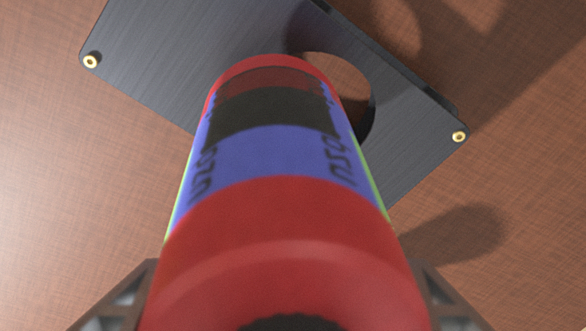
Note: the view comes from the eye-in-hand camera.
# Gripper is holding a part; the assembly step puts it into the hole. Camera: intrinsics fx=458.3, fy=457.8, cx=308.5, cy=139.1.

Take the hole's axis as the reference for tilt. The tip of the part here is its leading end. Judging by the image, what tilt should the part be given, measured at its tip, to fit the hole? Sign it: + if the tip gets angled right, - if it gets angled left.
5°
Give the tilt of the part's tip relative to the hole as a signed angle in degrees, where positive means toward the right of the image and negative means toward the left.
-5°
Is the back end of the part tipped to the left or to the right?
right
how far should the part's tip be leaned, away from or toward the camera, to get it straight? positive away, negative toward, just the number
-5°
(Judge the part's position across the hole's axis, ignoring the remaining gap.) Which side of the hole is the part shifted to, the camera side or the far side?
The camera side, 4.4 mm.
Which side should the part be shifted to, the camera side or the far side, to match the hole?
The far side, 4.4 mm.
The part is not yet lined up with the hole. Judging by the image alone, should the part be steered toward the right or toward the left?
Toward the right
